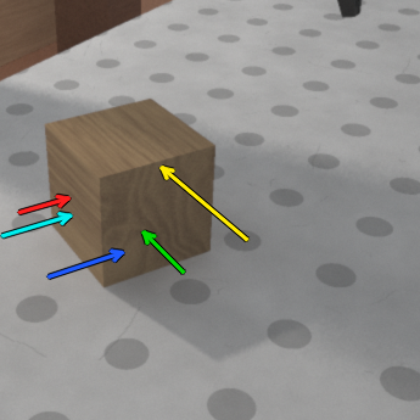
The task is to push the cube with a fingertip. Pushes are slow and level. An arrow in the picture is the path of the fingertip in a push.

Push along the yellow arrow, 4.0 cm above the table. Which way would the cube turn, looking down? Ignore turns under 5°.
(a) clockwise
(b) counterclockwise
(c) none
b
